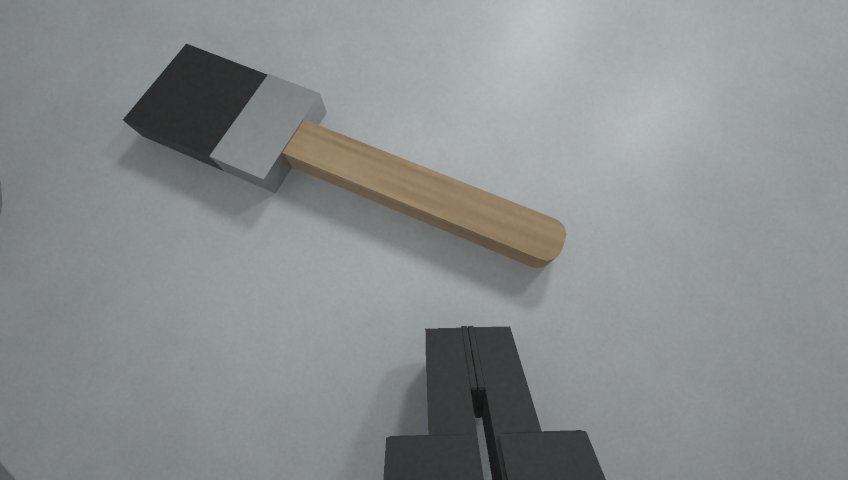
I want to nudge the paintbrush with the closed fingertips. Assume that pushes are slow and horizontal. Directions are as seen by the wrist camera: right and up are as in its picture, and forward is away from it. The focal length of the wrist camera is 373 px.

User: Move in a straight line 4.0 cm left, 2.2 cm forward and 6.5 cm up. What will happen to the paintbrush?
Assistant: It slides, and turns counterclockwise by about 10° (seen from above).

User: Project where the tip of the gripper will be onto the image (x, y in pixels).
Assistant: [366, 170]

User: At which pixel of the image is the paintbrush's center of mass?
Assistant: [305, 146]

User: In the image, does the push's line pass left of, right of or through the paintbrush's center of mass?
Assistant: Right of it

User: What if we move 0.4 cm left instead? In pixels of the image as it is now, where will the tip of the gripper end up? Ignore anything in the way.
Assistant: [456, 339]
